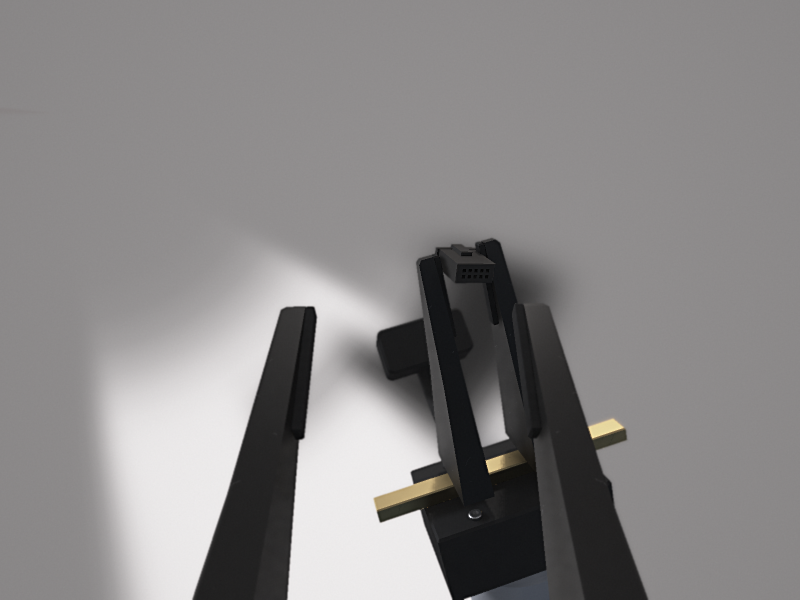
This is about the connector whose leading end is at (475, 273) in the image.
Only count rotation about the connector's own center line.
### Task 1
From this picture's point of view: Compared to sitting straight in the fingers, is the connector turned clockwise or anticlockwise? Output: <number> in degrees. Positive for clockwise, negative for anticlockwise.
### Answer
+17
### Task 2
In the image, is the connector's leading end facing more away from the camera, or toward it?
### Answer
Toward
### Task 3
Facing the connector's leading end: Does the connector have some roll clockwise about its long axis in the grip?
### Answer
Yes
